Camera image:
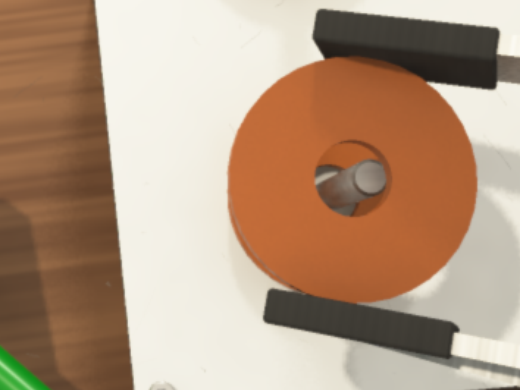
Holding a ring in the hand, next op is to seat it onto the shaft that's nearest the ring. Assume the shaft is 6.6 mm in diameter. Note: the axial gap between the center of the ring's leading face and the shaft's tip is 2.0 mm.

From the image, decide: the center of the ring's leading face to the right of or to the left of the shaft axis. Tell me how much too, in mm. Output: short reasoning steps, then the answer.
Leading end at (348, 180), shaft at (370, 177)
Gap along the axis ≈ 2.0 mm
Pushed straight on, it lands at (346, 181)
Its miss has a component of 24.9 px to the left
Scale that way ≈ 5.74 px/mm
Offset = 24.9 / 5.74 = 4.3 mm
Answer: Left, 4.3 mm
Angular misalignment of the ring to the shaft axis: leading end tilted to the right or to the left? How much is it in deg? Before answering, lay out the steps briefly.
Leading end at (348, 180)
10 mm back along its center line: (359, 175)
If it were straight, that would be at (359, 175)
The difference has a component of 0.1 px to the left
At about 6.08 px/mm, that's 0.1 / 6.08 = 0.0 mm
Its tail end leans asin(0.0 / 10) = 0° that way
Answer: 0°
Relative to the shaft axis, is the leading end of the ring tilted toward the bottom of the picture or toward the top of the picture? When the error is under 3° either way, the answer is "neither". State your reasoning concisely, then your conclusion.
Leading end at (348, 180)
10 mm back along its center line: (359, 175)
If it were straight, that would be at (359, 175)
The difference has a component of 0.6 px toward the bottom of the picture
At about 6.05 px/mm, that's 0.6 / 6.05 = 0.1 mm
Its tail end leans asin(0.1 / 10) = 1° that way, so its leading end points toward the top of the picture
Answer: neither
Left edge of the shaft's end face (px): (355, 177)
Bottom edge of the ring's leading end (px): (351, 302)
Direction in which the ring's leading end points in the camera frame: [0.00, 0.13, 0.99]
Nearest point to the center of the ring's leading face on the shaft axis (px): (373, 176)
